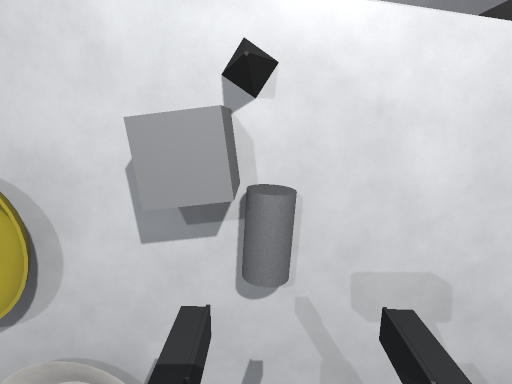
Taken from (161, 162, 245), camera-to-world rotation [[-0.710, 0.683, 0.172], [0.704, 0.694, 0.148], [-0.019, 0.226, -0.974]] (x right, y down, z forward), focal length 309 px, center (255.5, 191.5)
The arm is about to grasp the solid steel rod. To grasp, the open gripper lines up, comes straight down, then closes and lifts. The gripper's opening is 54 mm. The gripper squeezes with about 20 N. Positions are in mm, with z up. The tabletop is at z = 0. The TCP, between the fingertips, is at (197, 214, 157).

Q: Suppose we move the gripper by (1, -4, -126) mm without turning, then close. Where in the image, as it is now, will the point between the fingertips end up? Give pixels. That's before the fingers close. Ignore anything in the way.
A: (271, 207)

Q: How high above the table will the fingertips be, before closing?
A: 31 mm

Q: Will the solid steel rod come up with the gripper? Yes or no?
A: No

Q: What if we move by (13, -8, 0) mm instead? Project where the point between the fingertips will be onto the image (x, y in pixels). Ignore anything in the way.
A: (249, 331)

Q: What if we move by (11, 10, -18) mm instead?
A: (287, 326)

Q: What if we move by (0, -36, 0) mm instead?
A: (214, 247)
